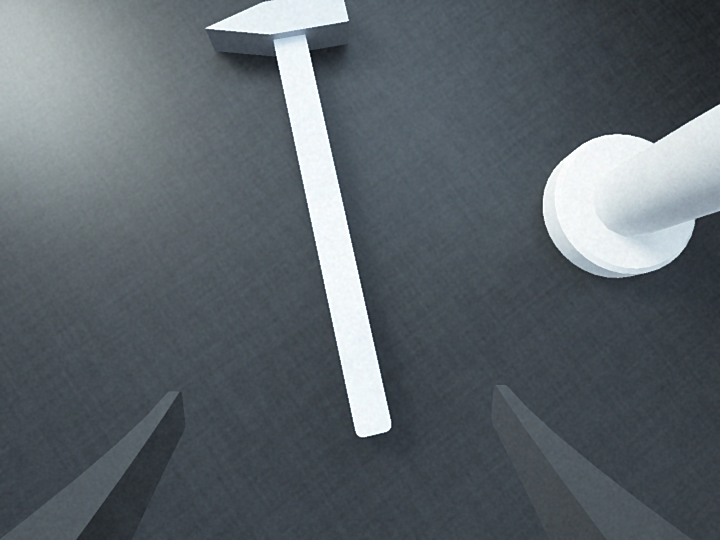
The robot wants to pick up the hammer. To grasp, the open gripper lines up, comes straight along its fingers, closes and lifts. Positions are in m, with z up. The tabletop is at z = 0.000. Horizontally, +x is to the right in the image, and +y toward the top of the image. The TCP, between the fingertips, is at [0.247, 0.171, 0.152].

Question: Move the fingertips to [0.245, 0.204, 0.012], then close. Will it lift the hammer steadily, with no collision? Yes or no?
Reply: No
